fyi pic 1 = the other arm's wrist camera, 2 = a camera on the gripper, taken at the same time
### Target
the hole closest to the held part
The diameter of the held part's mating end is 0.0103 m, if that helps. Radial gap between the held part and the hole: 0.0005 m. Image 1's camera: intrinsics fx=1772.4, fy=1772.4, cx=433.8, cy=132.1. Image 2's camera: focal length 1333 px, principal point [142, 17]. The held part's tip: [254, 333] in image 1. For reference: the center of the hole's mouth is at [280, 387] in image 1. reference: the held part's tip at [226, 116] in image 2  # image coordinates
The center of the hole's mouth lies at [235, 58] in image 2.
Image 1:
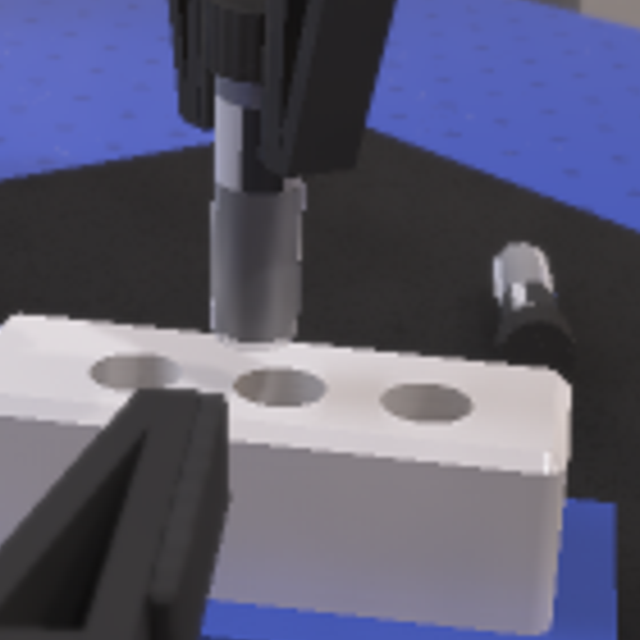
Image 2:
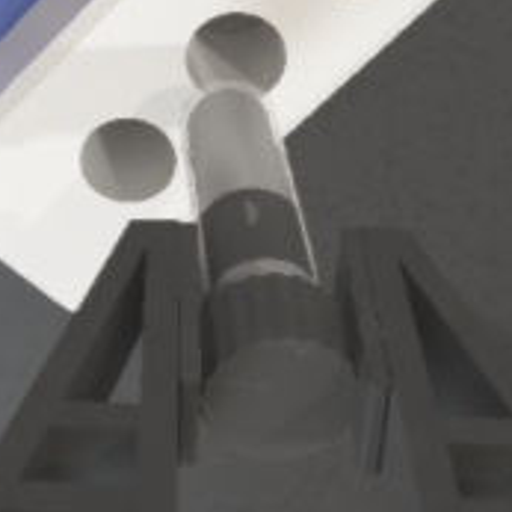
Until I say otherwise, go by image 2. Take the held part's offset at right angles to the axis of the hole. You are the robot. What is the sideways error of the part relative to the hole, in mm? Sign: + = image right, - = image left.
-1.4 mm
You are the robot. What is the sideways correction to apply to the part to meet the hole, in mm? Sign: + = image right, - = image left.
+1.4 mm
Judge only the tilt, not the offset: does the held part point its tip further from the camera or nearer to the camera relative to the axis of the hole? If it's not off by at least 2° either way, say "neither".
Nearer
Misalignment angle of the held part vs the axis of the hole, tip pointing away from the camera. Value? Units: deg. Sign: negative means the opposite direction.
-4
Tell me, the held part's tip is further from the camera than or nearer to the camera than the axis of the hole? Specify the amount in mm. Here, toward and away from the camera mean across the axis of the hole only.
Further, 3.3 mm
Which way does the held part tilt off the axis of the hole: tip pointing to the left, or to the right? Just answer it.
Left
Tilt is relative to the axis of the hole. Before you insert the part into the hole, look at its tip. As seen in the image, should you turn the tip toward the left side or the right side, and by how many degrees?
The right side, 4 degrees
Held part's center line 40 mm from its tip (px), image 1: [264, 14]
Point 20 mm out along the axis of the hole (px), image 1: [288, 231]
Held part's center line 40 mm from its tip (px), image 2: [277, 382]
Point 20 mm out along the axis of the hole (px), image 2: [243, 149]
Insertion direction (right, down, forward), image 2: [0.03, -0.41, 0.91]
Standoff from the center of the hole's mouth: 7.2 mm
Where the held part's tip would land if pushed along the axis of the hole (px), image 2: [224, 85]
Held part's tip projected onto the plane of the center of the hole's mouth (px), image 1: [251, 389]
